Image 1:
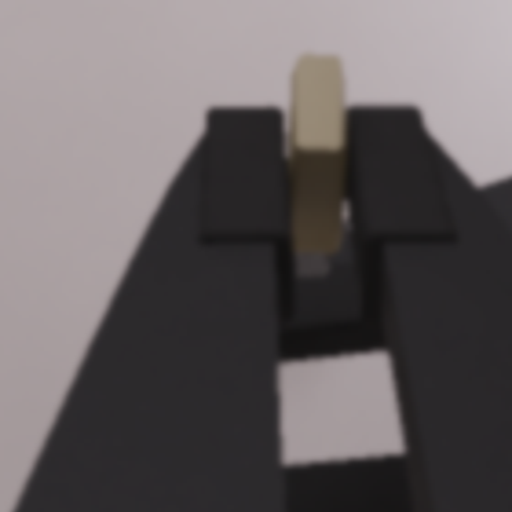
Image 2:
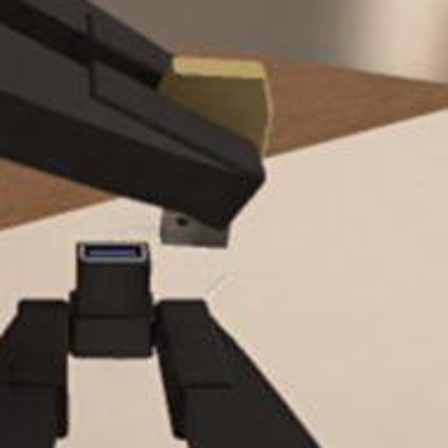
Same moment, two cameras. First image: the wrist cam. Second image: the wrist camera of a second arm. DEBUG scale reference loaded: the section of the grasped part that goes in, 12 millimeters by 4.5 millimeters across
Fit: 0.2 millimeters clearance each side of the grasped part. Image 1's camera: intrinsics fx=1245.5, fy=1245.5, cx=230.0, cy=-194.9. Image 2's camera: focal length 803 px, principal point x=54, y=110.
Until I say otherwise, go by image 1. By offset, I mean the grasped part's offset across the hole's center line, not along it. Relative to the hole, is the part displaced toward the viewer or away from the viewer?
Away from the viewer
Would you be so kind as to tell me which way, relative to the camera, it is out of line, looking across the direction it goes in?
Away from the camera
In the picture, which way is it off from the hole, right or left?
right
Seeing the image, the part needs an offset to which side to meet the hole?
The left
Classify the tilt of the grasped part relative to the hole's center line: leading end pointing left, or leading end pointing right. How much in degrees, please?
left, 6°
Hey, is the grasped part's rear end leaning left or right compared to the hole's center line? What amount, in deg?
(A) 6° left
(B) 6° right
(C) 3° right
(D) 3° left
B
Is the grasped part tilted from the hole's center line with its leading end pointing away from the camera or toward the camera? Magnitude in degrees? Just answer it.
toward, 1°
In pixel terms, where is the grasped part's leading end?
x=310, y=237
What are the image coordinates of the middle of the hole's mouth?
x=199, y=374
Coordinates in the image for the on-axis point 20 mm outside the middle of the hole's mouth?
x=179, y=318
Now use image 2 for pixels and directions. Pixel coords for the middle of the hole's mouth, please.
x=113, y=251
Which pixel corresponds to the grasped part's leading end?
x=192, y=240
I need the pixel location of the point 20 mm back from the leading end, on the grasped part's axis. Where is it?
x=206, y=146
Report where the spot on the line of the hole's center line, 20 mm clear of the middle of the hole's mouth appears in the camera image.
x=115, y=167
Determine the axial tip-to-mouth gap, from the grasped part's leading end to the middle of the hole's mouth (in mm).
14.9 mm
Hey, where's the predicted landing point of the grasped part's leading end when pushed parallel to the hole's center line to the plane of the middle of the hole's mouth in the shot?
x=187, y=307
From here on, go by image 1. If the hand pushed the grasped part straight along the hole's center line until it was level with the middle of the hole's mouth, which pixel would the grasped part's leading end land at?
x=317, y=282
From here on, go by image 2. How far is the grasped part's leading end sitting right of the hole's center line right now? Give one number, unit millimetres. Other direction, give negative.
15.2
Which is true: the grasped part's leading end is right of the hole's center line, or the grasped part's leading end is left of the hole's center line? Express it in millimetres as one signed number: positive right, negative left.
15.2
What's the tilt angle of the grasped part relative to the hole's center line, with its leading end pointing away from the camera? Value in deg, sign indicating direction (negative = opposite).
6
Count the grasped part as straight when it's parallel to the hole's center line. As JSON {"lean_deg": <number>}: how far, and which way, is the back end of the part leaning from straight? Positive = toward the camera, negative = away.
{"lean_deg": 6}
